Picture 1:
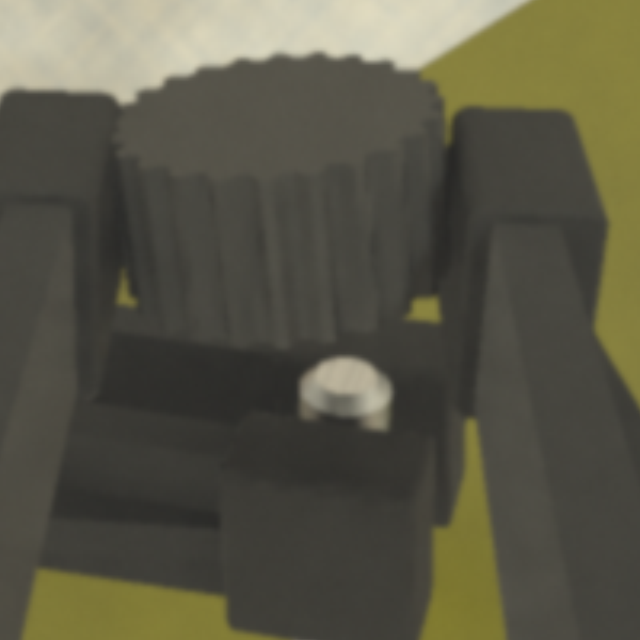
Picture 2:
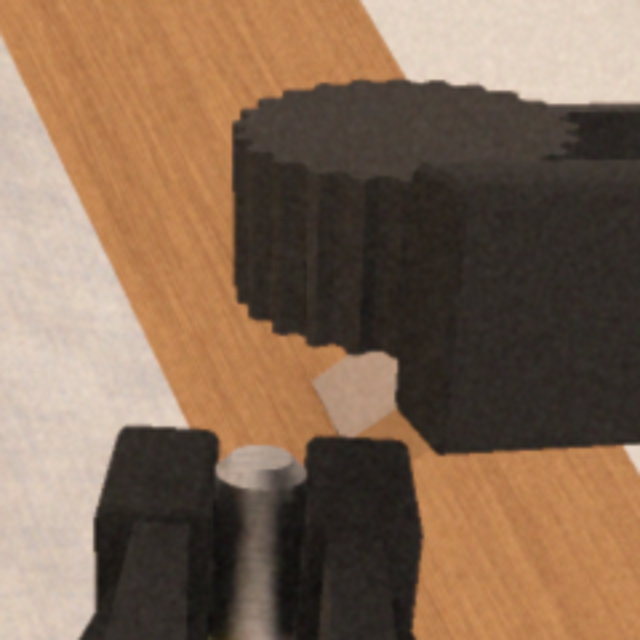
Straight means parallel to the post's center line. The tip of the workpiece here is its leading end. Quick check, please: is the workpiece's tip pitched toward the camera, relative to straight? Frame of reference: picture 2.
No
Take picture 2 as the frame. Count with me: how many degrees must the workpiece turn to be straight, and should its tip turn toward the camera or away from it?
8 degrees, toward the camera.
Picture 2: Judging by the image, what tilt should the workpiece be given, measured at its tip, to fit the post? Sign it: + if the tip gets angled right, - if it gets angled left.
-2°
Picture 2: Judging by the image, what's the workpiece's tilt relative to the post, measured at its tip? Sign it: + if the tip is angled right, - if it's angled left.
2°
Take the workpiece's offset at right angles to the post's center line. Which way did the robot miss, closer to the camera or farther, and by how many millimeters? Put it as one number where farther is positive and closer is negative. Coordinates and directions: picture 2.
-2.7 mm
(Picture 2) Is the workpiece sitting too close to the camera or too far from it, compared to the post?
Too close
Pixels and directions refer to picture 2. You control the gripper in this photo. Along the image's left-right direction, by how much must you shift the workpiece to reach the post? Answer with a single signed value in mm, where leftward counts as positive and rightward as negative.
+10.6 mm
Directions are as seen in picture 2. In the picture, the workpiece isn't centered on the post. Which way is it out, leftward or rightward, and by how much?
Rightward, 10.6 mm
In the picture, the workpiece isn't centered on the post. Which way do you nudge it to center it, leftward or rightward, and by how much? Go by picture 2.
Leftward, 10.6 mm
